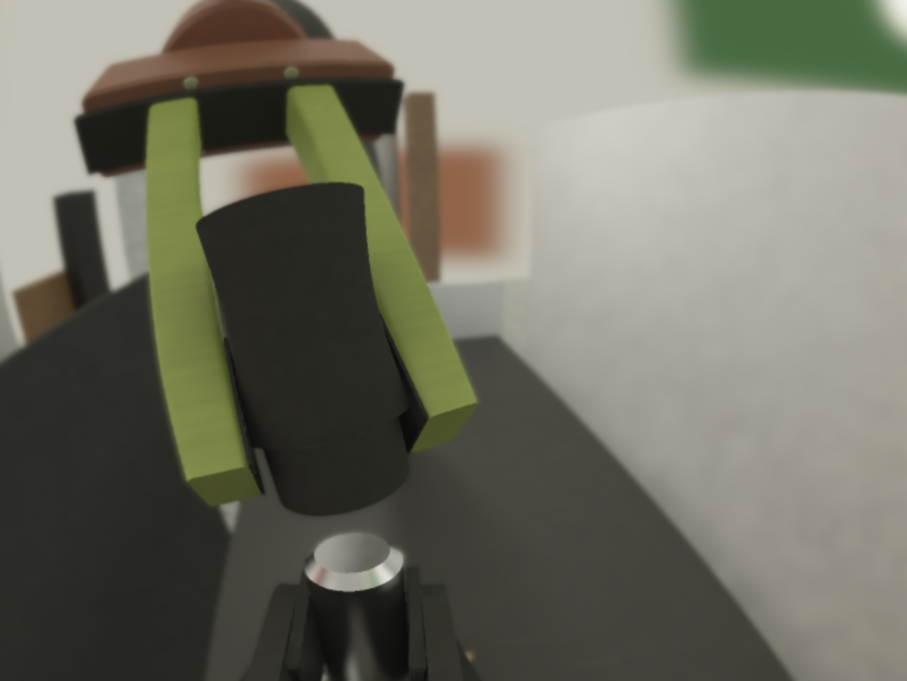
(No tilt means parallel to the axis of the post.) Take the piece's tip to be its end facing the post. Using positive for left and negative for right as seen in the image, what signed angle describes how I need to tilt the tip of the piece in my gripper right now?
9°
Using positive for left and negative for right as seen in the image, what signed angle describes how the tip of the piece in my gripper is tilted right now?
-9°
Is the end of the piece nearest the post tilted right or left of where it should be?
right
